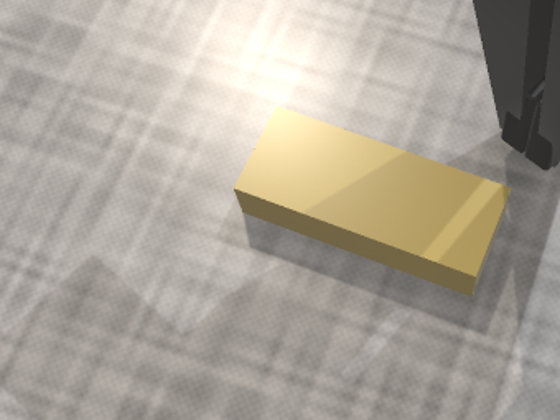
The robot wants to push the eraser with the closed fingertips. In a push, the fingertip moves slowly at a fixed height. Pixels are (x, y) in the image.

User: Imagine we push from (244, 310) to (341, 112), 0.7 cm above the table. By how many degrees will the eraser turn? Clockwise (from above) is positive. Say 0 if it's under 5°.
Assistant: 58
